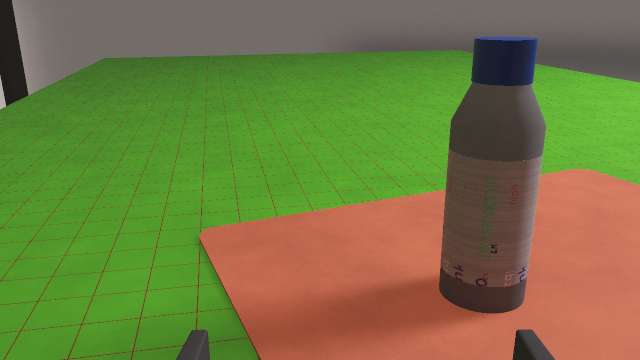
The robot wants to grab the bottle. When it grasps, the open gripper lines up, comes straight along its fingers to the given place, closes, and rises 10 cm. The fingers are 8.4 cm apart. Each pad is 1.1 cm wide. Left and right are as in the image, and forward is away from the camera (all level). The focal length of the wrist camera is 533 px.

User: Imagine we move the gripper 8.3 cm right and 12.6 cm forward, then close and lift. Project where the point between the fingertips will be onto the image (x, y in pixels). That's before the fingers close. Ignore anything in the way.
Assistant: (509, 192)

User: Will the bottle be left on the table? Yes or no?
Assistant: No

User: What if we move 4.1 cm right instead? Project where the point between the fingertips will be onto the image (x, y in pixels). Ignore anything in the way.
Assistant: (510, 346)

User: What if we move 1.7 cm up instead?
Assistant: (362, 291)

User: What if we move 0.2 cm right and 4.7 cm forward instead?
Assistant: (356, 267)

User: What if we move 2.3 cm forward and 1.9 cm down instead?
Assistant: (355, 352)
